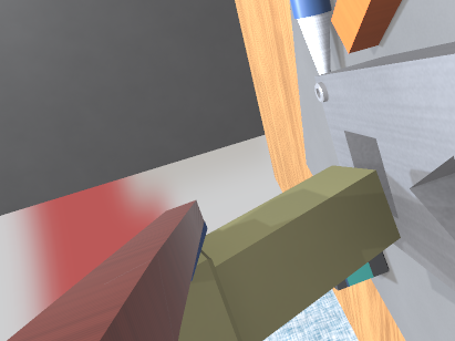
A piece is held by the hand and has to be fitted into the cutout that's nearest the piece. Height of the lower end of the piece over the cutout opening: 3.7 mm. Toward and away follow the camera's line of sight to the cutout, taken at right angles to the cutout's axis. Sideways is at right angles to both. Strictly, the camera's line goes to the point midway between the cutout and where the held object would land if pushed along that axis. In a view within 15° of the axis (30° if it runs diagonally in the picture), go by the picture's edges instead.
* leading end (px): (363, 198)
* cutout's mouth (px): (368, 170)
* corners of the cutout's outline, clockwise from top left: (343, 130), (376, 138), (398, 219), (362, 196)
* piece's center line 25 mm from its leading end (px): (292, 243)
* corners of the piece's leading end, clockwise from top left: (332, 165), (376, 169), (400, 237), (353, 222)
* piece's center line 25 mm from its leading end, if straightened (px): (279, 227)
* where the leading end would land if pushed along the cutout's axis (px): (375, 194)

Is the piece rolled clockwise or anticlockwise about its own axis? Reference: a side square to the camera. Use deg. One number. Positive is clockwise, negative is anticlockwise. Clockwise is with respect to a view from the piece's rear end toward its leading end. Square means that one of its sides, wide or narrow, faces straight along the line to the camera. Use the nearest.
27

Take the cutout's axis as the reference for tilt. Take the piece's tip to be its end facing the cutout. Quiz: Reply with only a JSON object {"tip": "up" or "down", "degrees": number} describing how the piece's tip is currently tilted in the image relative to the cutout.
{"tip": "up", "degrees": 10}

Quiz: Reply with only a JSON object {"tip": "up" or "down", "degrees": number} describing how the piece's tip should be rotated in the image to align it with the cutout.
{"tip": "down", "degrees": 10}

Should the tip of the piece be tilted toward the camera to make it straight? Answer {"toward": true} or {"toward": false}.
{"toward": true}

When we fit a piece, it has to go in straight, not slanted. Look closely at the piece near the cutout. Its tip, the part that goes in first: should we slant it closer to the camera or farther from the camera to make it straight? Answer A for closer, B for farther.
A
